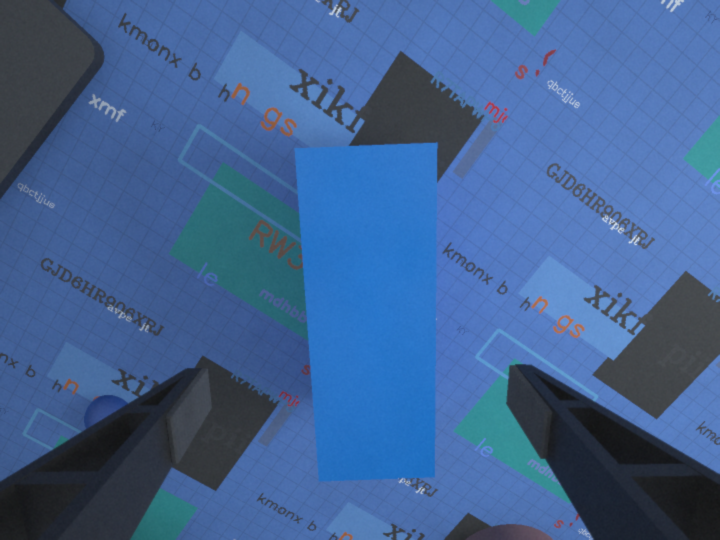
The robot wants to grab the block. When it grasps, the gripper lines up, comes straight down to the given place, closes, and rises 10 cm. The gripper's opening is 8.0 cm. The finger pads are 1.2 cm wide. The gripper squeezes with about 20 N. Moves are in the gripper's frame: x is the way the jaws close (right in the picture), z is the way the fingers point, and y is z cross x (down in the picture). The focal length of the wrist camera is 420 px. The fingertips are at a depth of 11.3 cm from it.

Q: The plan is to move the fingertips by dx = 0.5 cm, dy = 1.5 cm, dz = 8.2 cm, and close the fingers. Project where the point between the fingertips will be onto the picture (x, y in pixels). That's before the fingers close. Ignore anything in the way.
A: (370, 324)

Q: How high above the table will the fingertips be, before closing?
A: 6.5 cm

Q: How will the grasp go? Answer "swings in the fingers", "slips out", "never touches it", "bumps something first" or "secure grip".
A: secure grip

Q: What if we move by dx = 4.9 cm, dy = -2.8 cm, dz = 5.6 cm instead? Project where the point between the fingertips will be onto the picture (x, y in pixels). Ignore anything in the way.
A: (485, 243)

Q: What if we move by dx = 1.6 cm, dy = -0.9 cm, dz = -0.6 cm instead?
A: (423, 365)
